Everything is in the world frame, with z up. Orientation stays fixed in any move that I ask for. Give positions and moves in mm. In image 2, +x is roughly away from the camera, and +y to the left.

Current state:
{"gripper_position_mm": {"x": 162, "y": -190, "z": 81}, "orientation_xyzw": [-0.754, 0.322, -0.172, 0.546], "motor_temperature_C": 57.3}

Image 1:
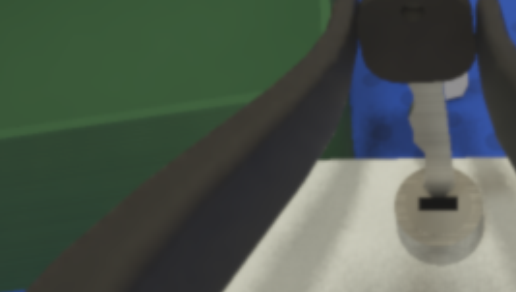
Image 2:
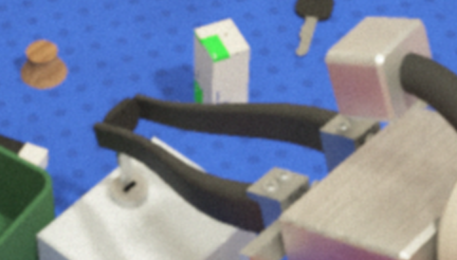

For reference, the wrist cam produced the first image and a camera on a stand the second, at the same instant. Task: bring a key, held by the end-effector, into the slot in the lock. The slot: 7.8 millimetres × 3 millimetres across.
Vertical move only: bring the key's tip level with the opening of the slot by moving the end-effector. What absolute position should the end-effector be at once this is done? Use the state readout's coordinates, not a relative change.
{"x": 162, "y": -190, "z": 81}
